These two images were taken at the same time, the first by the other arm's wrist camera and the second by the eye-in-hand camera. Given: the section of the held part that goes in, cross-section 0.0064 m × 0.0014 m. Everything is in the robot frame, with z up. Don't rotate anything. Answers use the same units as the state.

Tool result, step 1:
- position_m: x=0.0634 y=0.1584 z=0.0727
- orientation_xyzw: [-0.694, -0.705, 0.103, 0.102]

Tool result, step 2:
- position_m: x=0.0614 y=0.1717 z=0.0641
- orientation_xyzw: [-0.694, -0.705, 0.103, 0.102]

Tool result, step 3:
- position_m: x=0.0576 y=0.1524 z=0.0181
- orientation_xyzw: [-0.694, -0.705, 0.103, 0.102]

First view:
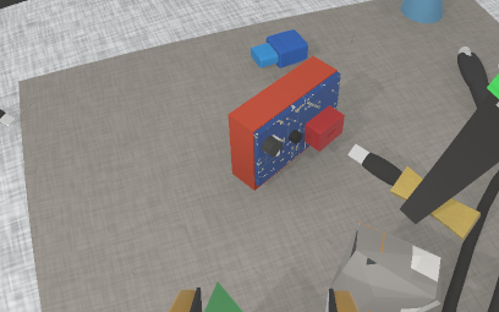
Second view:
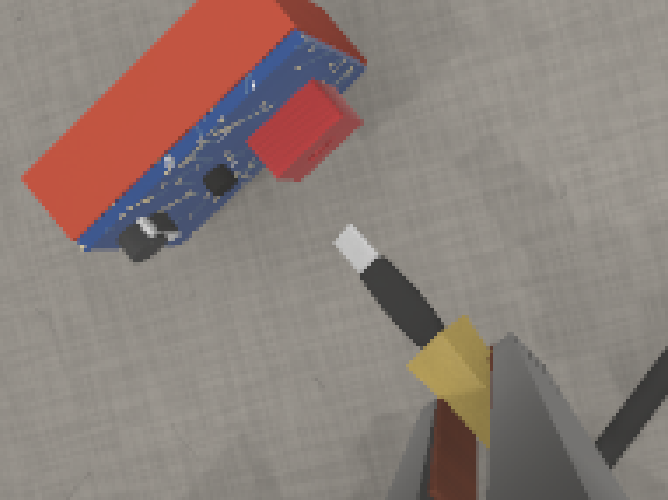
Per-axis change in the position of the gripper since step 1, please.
x=-0.0058 y=-0.0060 z=-0.0546
